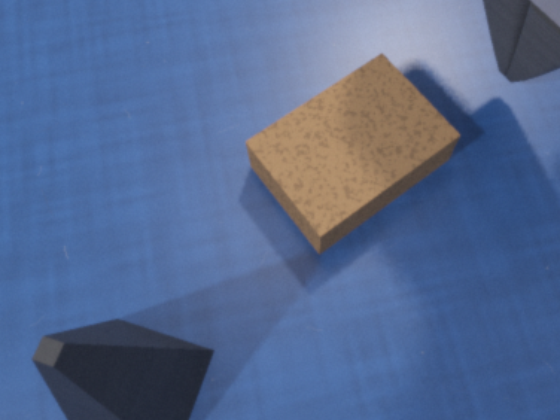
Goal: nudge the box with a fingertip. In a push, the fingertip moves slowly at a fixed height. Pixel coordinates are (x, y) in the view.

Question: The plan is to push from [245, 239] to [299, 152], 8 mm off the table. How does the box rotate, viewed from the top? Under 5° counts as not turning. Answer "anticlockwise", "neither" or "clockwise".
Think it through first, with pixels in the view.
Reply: In the view, it goes mostly up.
The center of mass is at [351, 151].
The push's line passes left of the center of mass.
Pushing up, left of the center of mass, turns it clockwise.
Answer: clockwise
